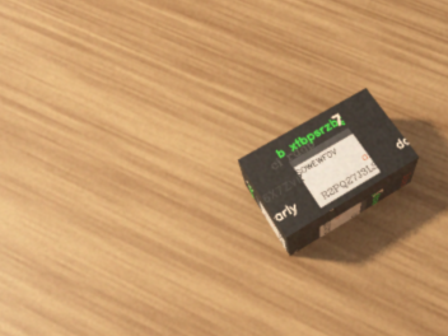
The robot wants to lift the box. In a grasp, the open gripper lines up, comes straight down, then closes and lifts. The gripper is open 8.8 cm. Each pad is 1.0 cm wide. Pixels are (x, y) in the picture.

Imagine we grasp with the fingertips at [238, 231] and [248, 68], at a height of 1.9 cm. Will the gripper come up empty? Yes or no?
Yes
